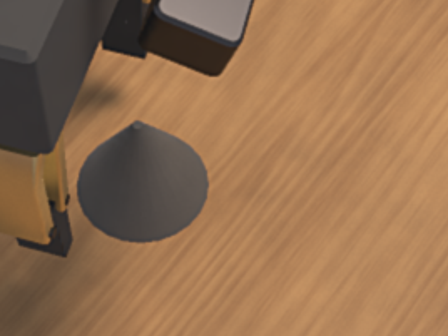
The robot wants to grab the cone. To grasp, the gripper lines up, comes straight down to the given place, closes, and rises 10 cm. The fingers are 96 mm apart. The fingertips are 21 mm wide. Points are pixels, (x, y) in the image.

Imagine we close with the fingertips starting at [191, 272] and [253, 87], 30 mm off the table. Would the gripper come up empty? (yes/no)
yes
